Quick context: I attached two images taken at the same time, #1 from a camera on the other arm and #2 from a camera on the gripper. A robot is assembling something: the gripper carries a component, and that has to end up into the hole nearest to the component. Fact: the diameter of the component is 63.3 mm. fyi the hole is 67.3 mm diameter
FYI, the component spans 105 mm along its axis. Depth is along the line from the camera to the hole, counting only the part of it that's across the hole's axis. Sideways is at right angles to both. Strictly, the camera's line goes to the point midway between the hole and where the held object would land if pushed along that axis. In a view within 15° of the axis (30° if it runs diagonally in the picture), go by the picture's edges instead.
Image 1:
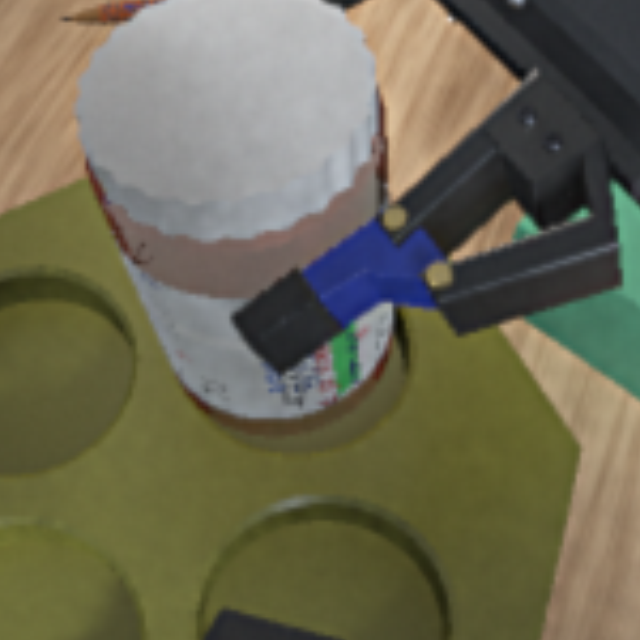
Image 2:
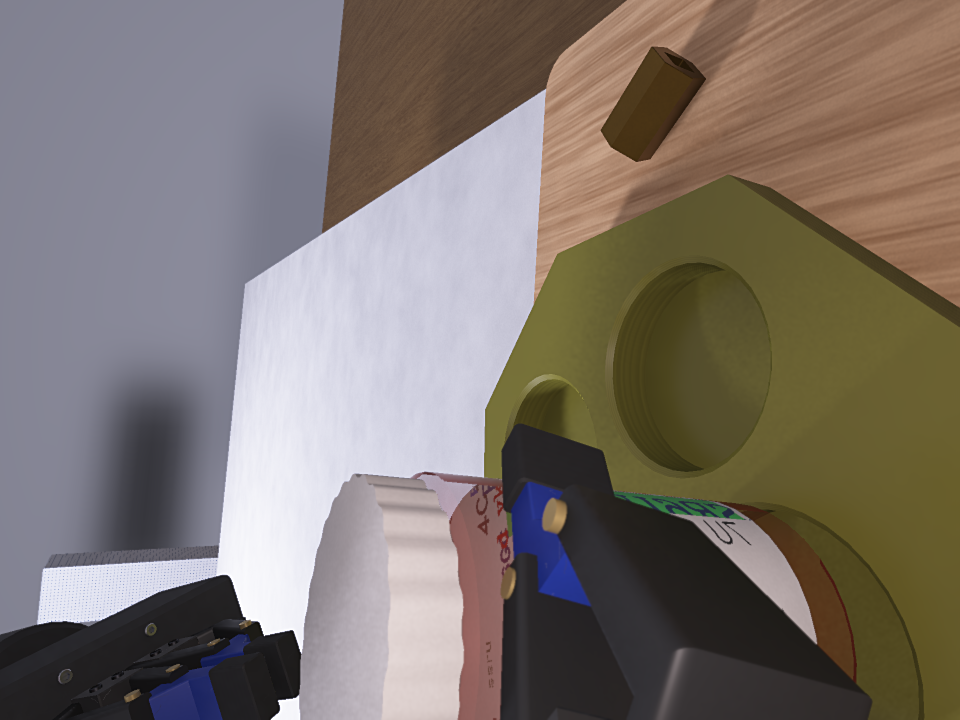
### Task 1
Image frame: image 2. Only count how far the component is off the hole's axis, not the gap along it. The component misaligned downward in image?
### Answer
No
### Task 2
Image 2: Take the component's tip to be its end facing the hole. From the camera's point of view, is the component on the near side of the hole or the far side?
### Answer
The far side.
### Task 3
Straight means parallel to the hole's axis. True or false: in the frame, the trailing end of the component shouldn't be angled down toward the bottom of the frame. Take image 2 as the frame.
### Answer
False
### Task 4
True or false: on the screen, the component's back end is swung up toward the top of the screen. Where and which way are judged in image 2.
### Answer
True
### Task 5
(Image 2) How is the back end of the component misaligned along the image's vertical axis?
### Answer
Tilted up
